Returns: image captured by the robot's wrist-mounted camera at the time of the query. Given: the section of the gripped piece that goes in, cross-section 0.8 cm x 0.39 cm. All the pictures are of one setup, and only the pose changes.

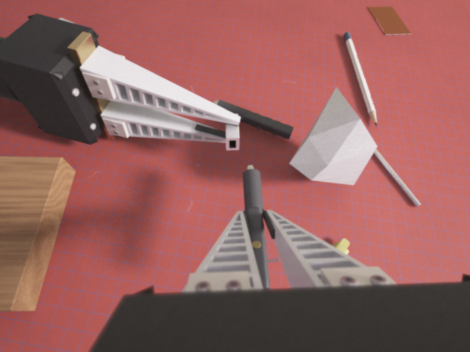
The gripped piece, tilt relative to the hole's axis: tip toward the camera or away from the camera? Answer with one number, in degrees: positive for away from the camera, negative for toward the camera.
0
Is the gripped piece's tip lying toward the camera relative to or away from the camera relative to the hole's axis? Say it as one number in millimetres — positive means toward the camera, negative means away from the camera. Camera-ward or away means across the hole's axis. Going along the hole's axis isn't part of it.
-2.7

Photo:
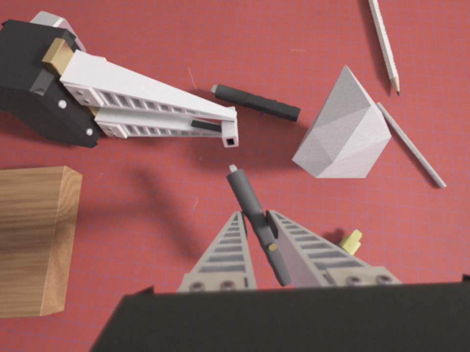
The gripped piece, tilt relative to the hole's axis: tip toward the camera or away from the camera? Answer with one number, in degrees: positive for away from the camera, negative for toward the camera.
-11
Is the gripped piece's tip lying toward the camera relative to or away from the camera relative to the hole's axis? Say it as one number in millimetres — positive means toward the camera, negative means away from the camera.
1.2

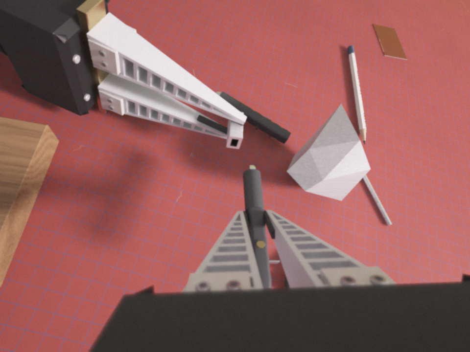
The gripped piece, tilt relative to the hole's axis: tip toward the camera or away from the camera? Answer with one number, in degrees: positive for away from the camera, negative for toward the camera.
3
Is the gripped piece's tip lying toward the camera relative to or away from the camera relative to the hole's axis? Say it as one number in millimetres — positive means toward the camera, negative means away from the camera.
-2.9

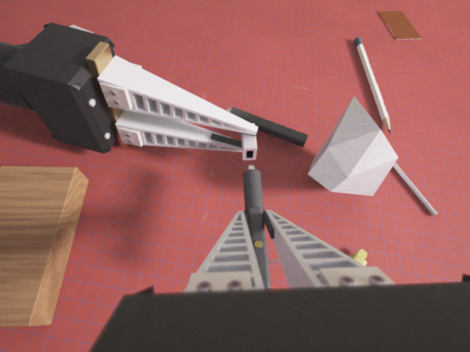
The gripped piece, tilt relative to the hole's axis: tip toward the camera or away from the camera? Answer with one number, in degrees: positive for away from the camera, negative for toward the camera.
0
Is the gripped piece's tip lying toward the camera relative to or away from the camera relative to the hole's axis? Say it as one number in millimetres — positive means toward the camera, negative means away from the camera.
0.0

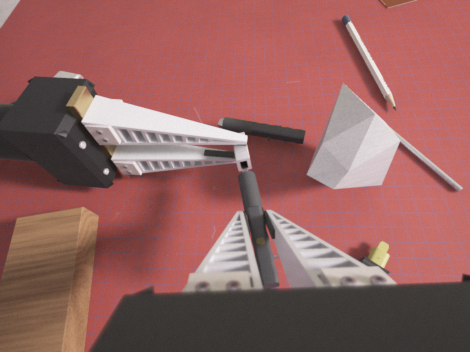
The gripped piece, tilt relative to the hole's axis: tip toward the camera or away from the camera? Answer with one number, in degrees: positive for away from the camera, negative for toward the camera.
5
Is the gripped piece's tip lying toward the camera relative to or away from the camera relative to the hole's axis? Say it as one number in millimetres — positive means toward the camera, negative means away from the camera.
-3.5

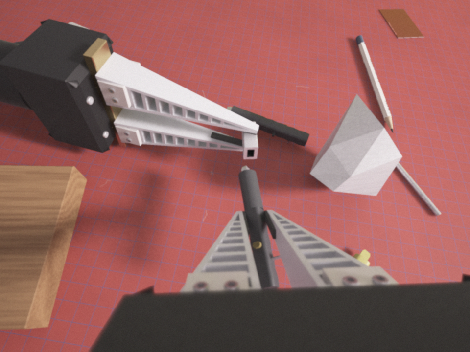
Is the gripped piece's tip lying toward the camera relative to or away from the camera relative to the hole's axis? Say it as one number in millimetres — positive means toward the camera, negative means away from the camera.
-2.9

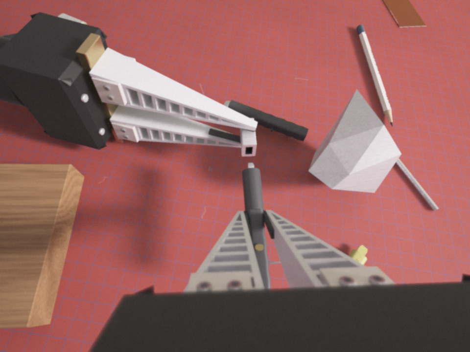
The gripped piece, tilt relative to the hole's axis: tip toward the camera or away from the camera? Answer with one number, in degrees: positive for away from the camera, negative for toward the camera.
-5
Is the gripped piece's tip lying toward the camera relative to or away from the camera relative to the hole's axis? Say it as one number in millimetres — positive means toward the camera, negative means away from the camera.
-0.5

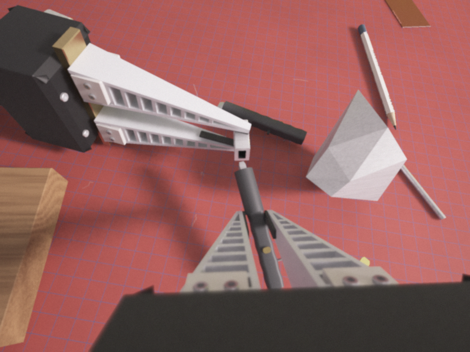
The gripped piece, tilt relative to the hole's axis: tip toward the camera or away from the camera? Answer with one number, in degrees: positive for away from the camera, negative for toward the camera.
-20
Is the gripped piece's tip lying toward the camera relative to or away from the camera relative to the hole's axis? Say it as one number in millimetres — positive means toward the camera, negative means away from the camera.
-2.0
